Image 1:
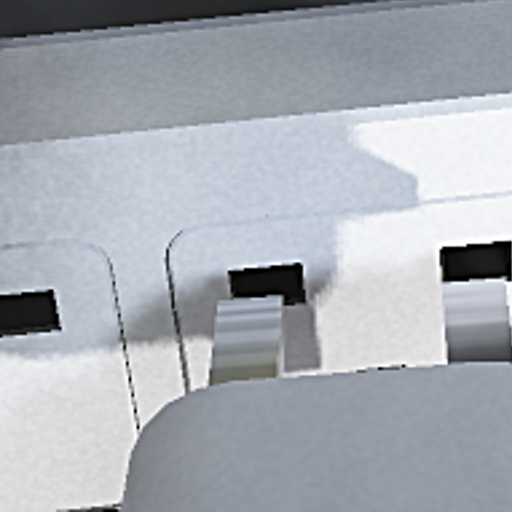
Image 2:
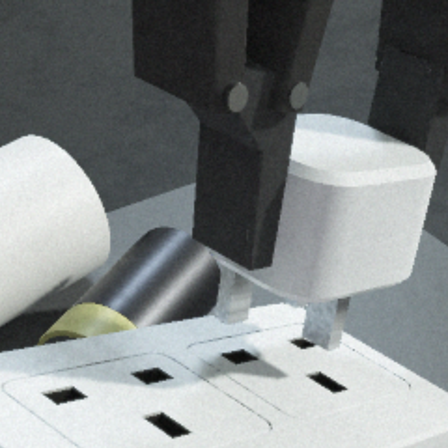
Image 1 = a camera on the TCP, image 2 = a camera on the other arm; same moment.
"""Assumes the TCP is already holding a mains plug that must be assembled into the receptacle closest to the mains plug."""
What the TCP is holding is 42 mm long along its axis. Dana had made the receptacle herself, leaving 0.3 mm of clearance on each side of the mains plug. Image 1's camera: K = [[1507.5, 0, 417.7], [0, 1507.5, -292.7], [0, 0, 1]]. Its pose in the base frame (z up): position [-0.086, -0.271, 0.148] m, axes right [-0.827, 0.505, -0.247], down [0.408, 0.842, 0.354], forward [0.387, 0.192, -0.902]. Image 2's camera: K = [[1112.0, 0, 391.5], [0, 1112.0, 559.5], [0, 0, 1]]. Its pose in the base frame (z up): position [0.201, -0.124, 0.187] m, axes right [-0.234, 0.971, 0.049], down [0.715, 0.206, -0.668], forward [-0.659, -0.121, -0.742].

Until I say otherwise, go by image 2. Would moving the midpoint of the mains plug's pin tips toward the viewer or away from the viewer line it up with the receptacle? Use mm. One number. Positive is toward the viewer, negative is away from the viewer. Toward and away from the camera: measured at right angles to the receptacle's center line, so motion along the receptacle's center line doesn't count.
1.4
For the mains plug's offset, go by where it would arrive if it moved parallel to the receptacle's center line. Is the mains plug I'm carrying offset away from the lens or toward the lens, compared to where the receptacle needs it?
It's offset away from the lens.
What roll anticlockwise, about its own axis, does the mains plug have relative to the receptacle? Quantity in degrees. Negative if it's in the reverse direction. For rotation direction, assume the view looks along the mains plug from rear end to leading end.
0
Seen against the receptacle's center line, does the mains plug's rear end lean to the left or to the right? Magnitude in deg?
Left, 2 deg
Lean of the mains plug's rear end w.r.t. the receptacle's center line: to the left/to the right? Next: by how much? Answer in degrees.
Left, 2 deg
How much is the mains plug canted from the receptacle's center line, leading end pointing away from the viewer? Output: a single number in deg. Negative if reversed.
2
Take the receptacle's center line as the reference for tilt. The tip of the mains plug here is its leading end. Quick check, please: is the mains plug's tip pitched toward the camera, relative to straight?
No
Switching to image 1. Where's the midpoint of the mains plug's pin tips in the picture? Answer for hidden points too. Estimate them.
(370,377)
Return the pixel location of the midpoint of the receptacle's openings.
(379,347)
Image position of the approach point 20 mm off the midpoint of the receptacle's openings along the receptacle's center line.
(391,503)
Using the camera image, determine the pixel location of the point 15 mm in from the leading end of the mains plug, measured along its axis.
(371,500)
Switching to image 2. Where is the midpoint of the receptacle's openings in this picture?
(302,367)
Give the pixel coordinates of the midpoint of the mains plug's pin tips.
(295,329)
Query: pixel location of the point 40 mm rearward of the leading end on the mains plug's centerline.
(330,151)
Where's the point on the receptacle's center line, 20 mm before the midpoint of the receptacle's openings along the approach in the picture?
(322,285)
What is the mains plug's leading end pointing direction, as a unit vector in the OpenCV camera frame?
[-0.23, 0.80, 0.56]
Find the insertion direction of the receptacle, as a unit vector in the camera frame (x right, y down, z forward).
[-0.26, 0.81, 0.53]
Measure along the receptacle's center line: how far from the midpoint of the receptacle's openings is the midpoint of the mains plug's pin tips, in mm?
7.9 mm
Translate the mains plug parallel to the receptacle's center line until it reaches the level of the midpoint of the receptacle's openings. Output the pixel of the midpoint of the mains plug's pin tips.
(288,361)
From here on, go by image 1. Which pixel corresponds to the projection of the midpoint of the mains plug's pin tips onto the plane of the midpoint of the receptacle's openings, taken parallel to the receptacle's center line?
(366,321)
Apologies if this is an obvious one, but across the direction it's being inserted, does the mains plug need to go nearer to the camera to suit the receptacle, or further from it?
further
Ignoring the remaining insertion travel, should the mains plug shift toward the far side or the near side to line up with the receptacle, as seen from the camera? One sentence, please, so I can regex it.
It should shift toward the far side.
